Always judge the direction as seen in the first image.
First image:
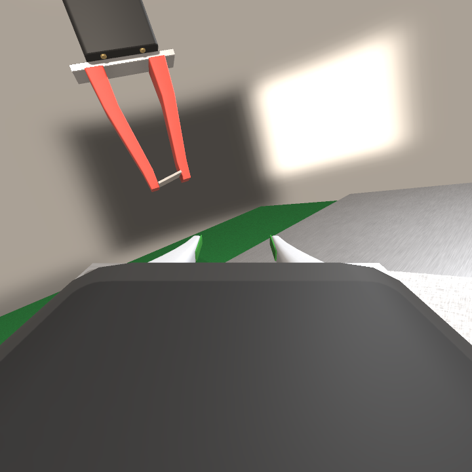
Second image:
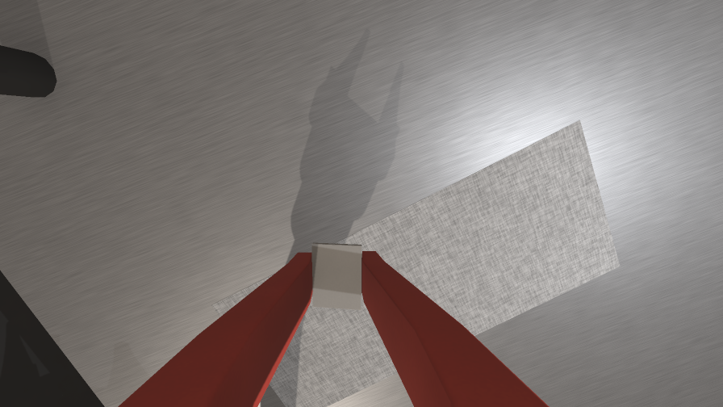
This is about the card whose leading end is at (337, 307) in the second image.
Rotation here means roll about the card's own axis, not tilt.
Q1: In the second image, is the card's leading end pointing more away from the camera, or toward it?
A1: Away

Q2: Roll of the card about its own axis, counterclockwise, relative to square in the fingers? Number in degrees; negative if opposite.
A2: 10

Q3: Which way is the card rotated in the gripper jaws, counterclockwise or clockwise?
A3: Counterclockwise
